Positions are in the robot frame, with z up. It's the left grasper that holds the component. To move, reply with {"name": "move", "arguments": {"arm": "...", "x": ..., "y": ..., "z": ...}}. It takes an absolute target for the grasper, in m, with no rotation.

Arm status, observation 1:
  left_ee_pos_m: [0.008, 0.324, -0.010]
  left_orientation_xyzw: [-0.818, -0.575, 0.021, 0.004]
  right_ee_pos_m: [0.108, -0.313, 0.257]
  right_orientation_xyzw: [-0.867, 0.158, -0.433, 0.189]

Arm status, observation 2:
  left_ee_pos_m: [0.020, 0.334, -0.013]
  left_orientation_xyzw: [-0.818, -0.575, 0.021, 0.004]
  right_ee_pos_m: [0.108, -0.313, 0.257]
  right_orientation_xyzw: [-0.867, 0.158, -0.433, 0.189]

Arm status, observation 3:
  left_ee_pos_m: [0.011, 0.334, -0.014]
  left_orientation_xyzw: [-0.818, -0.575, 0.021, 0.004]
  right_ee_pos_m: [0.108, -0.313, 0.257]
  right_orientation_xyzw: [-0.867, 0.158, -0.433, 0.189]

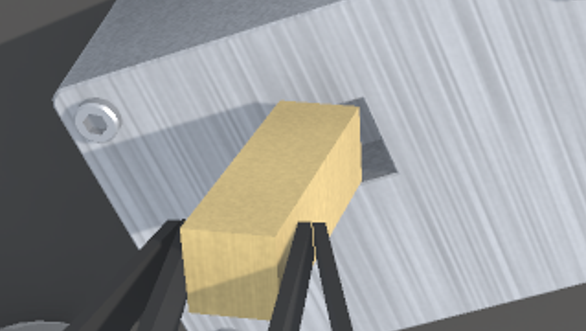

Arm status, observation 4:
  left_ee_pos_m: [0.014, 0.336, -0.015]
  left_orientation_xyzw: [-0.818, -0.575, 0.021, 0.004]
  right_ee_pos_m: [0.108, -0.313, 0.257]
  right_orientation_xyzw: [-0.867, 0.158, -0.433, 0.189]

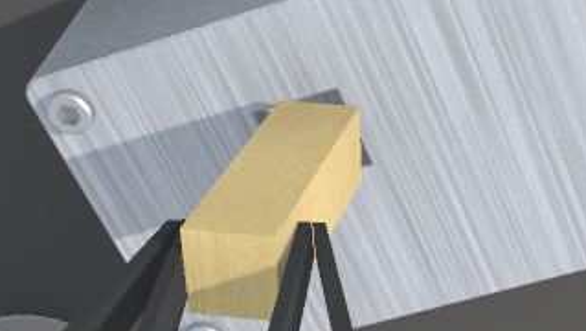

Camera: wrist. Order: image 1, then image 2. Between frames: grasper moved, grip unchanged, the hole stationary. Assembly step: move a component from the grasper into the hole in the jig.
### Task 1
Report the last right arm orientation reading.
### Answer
[-0.867, 0.158, -0.433, 0.189]
